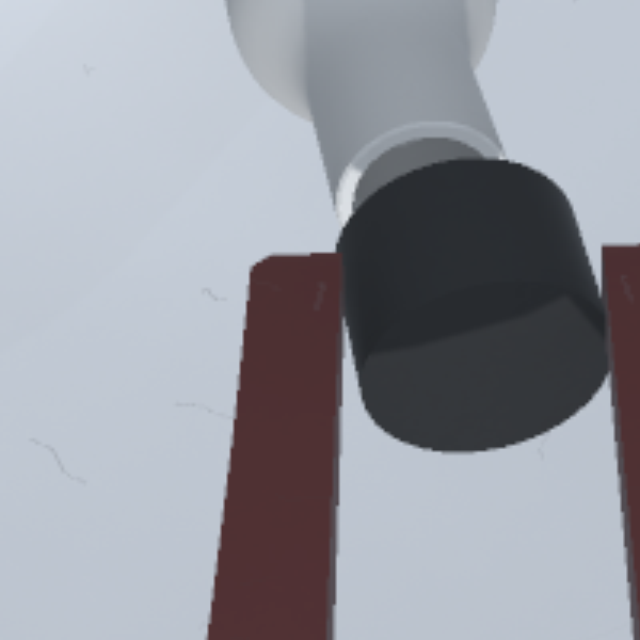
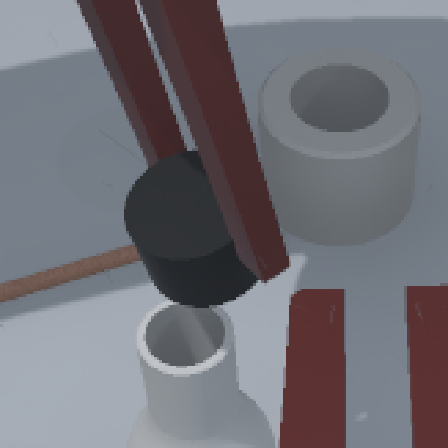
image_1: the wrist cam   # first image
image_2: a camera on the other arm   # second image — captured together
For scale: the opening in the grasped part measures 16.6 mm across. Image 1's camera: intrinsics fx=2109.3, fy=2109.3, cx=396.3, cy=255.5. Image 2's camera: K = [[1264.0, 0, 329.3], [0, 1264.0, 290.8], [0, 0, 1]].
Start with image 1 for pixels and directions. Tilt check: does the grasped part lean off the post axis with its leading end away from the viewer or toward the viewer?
toward

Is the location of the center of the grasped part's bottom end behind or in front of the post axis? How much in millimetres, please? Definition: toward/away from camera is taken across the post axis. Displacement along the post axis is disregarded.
in front, 6.1 mm

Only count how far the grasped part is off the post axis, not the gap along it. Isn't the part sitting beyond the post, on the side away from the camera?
No
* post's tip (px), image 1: (425, 199)
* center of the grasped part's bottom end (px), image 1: (455, 244)
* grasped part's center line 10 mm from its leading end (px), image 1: (479, 337)
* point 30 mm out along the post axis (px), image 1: (493, 416)
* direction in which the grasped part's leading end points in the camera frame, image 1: [-0.17, -0.71, 0.68]
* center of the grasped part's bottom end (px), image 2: (210, 254)
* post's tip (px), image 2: (184, 333)
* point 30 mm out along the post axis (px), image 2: (167, 209)
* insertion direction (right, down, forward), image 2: [-0.01, 0.62, 0.78]
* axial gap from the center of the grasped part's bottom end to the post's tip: 15.7 mm
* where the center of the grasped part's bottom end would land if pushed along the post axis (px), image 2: (216, 315)
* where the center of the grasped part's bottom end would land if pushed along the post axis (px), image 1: (421, 141)

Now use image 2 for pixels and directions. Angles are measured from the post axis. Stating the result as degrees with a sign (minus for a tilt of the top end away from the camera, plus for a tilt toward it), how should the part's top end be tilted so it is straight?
-4.8°

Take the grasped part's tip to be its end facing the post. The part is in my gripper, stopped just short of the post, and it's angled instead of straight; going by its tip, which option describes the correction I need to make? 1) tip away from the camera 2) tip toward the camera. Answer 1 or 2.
2

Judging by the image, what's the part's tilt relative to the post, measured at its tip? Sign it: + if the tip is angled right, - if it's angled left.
9.7°

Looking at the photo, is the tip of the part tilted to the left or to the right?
To the right.
